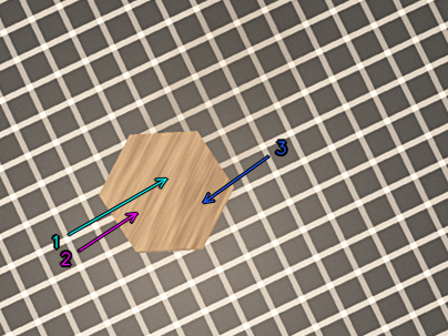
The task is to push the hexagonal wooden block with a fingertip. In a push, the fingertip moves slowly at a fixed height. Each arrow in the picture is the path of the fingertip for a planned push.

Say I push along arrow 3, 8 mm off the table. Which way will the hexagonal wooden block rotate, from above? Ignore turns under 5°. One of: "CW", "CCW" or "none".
CW
